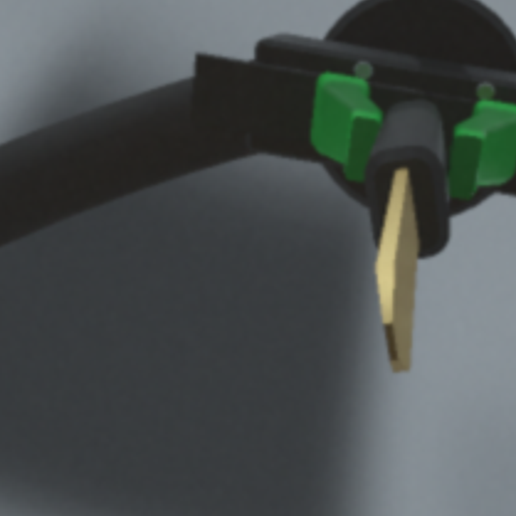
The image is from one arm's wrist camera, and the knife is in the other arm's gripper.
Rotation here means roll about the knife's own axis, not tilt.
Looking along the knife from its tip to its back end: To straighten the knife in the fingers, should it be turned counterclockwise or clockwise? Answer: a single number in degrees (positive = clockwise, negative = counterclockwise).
17.5

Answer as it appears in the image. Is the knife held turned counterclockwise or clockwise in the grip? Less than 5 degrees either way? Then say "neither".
counterclockwise
